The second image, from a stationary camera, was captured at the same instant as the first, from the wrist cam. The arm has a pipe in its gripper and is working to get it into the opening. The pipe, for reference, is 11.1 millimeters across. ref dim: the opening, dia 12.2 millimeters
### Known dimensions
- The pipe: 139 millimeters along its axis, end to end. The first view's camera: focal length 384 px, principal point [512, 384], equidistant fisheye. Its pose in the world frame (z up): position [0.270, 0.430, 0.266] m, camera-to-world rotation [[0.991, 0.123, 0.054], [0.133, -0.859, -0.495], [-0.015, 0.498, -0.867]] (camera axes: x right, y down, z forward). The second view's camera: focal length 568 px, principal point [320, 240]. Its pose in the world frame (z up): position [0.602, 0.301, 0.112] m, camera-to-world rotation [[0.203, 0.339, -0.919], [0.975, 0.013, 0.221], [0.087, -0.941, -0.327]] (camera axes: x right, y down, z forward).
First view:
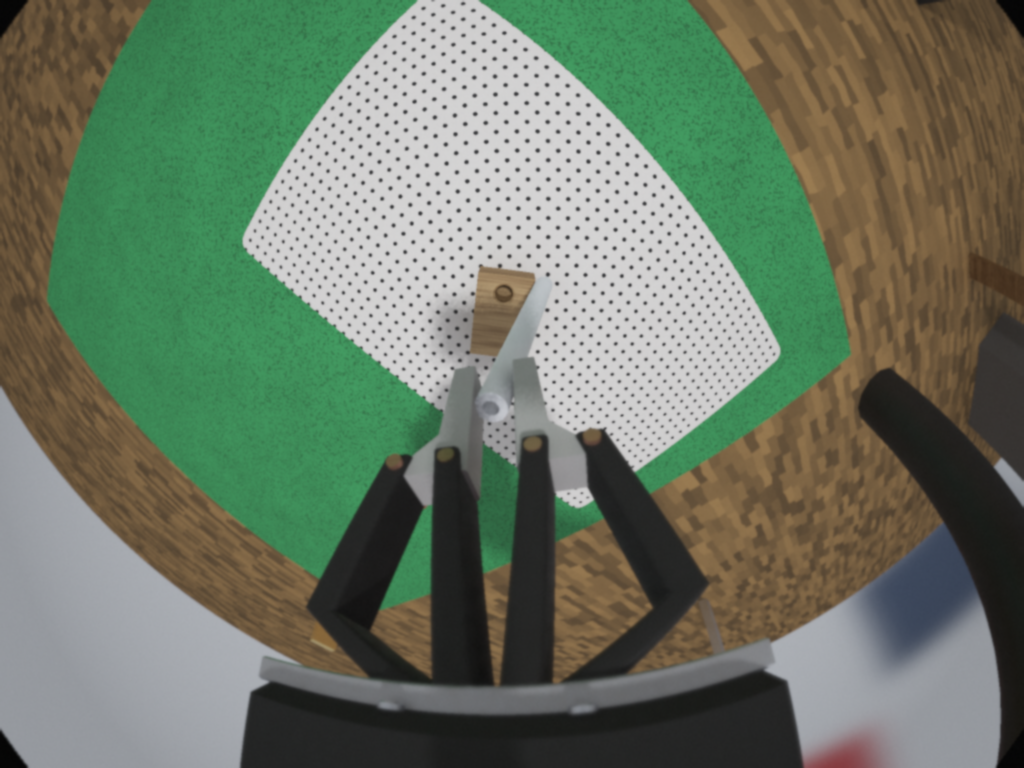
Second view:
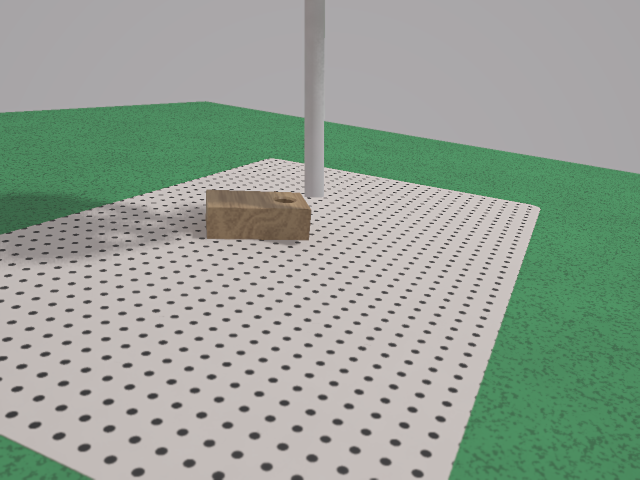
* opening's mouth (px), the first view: [503, 294]
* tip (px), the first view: [544, 284]
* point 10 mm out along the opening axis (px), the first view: [503, 298]
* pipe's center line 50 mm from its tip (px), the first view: [532, 311]
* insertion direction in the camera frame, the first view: [0.01, -0.50, 0.87]
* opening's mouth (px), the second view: [284, 199]
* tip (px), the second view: [314, 196]
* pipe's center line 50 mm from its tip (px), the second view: [314, 106]
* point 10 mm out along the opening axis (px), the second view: [285, 183]
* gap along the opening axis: 9.1 mm
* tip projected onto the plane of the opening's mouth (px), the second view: [312, 211]
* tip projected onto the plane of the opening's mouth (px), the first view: [543, 281]
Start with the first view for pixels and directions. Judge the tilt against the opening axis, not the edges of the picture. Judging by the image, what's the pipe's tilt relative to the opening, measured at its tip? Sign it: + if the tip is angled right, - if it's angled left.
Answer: 10.4°
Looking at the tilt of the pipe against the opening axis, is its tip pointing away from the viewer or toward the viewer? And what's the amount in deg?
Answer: toward, 0.7°
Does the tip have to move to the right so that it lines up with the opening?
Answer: no
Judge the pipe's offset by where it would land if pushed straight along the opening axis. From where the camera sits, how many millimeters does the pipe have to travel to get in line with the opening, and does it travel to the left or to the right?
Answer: 26.3 mm, to the left
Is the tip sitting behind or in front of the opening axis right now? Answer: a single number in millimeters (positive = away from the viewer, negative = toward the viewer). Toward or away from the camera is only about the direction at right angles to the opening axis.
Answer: -7.9
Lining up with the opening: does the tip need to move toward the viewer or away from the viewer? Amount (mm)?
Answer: away, 7.9 mm
